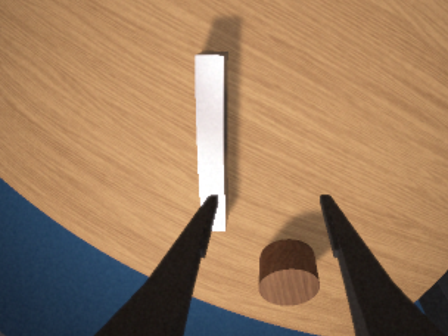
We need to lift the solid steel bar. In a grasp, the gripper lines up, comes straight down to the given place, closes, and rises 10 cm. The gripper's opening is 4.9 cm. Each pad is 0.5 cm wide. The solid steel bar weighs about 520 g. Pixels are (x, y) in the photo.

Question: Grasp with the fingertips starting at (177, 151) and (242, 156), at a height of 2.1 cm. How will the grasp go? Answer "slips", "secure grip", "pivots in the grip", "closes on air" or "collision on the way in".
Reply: secure grip
